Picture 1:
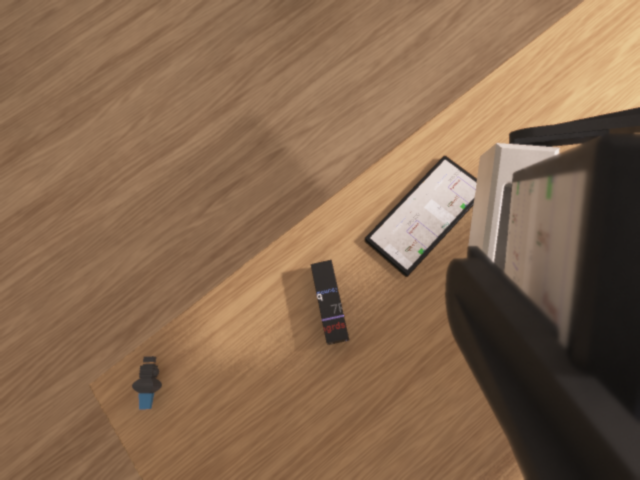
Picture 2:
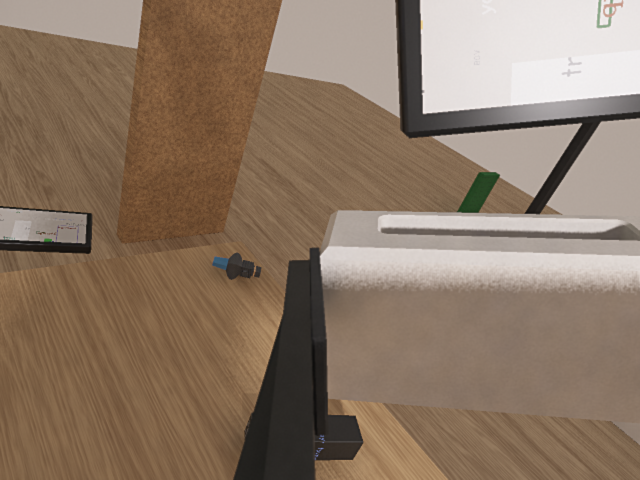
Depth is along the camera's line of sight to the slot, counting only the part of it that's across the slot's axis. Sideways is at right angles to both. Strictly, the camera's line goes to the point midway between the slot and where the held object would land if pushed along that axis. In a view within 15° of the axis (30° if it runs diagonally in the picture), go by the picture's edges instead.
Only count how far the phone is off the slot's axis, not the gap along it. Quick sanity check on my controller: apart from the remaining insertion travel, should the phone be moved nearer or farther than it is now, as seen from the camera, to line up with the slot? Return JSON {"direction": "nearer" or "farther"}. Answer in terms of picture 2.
{"direction": "nearer"}

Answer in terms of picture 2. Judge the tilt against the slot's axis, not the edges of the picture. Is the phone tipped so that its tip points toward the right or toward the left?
Its tip points toward the right.

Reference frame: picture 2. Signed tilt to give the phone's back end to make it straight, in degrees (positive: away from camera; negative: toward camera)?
-6°

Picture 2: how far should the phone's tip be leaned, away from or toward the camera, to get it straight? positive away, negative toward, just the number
+6°

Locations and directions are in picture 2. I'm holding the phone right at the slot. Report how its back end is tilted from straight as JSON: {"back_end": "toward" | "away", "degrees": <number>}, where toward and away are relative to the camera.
{"back_end": "away", "degrees": 6}

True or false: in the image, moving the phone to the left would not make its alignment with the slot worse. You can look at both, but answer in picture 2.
True

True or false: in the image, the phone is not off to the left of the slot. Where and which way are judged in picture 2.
True

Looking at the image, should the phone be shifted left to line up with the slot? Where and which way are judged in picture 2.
Yes
